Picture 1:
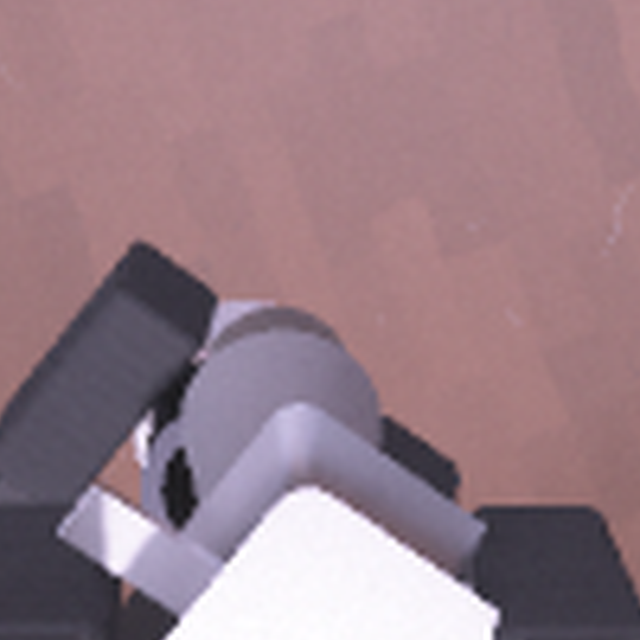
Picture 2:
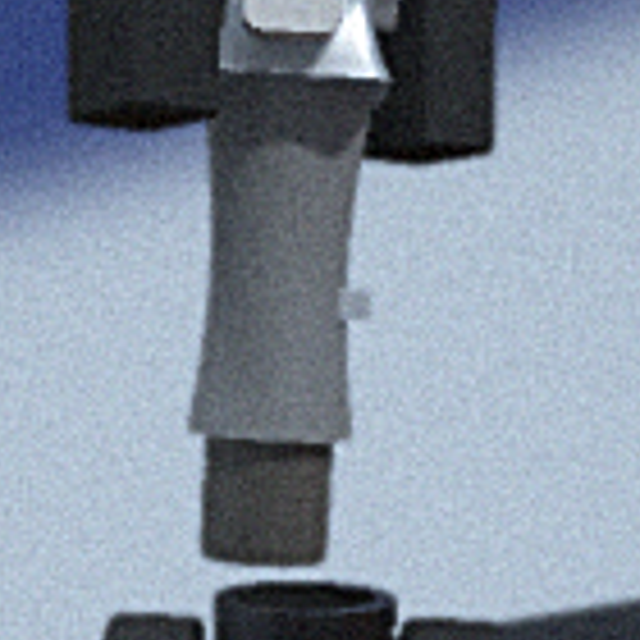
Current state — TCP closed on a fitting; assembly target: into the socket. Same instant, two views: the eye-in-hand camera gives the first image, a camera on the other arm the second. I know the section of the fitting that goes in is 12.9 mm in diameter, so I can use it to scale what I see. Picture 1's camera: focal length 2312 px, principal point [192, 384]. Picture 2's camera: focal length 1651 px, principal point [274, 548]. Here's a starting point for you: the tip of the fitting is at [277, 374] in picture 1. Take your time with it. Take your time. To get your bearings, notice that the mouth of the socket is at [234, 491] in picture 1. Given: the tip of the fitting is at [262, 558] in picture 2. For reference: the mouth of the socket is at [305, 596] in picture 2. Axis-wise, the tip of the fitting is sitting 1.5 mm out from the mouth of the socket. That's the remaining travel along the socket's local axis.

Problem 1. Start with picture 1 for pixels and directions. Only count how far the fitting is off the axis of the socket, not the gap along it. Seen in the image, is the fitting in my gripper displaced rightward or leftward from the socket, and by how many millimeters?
Rightward, 2.9 mm

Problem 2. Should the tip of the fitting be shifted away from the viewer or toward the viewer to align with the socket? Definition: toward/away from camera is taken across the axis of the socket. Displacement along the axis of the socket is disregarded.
Away

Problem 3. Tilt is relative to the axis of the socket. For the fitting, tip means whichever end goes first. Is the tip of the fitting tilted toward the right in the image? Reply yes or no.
no

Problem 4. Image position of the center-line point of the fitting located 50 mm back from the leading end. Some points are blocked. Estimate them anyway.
[296, 628]

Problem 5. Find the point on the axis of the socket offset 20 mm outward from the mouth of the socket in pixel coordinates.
[225, 586]

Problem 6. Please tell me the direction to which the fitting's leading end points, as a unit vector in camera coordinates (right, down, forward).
[0.01, -0.34, 0.94]

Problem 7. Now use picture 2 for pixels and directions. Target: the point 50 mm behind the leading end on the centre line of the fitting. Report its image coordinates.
[290, 42]

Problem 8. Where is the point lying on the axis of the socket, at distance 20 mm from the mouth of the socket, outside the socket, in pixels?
[309, 380]

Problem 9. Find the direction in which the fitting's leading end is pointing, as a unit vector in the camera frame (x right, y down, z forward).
[-0.05, 0.99, 0.13]

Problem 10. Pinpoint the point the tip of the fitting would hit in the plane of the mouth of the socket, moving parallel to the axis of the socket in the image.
[262, 573]

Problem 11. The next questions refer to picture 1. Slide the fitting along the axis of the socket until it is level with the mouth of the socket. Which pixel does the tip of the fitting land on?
[277, 368]

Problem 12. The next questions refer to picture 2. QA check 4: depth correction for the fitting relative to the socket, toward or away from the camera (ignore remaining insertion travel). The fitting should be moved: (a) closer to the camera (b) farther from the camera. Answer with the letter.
a

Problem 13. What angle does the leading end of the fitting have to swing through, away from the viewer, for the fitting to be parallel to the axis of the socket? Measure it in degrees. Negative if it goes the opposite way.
2

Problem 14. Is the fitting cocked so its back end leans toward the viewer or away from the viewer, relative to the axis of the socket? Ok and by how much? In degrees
Away, 2°
